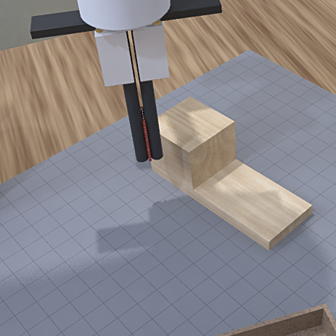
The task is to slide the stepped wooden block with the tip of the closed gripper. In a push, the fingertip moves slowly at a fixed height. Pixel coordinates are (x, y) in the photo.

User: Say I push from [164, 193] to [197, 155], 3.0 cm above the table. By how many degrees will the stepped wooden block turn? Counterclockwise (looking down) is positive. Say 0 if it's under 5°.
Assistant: 0
